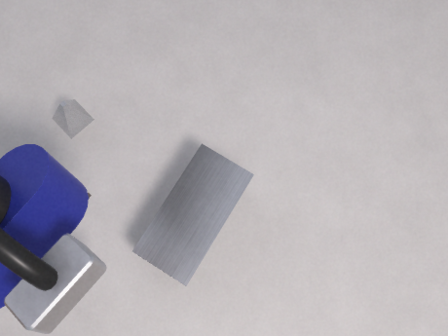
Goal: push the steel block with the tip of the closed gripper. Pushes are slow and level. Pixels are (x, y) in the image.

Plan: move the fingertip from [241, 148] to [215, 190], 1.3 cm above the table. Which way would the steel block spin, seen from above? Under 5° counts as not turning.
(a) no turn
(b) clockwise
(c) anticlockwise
a
